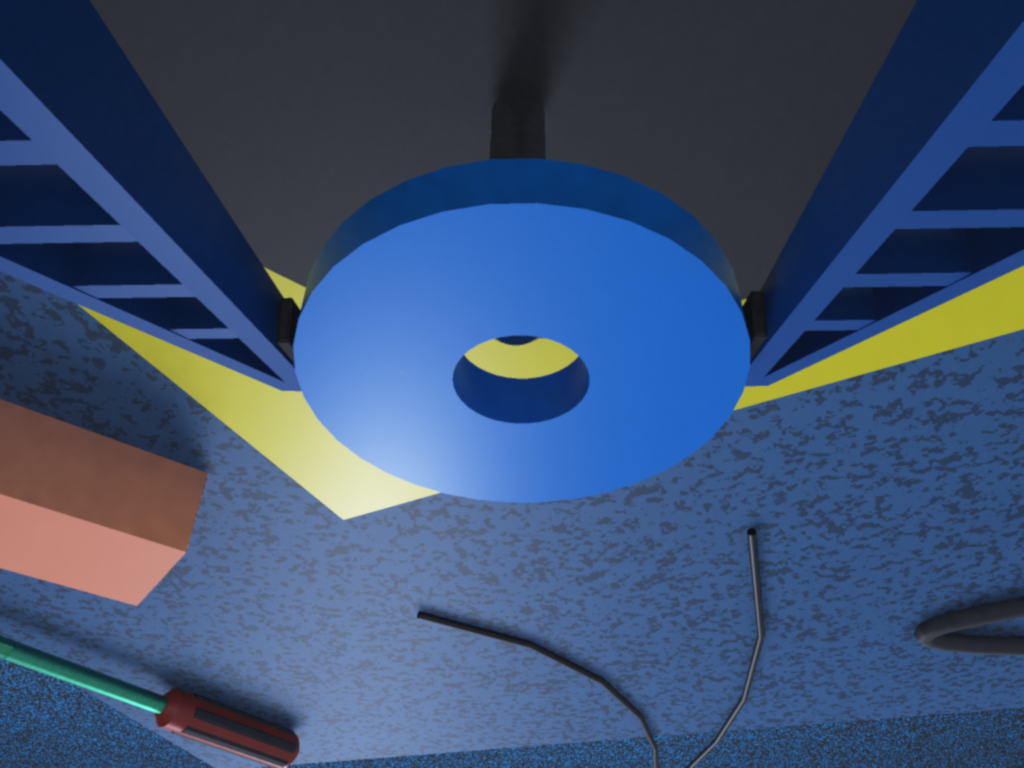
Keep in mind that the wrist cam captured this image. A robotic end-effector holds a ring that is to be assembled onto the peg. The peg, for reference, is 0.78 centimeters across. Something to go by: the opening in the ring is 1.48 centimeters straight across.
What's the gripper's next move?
It's lined up and straight, so guide it straight on.
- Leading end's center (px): [521, 336]
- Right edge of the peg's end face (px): [540, 328]
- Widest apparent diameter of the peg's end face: 50 px
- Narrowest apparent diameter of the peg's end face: 34 px
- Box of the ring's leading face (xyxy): [304, 157, 738, 459]
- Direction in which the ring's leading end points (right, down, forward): [0.01, -0.77, 0.64]
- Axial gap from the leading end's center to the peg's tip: 1 mm
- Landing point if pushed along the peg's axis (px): [521, 327]
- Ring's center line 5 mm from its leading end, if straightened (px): [521, 369]
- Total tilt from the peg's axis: 0.3°
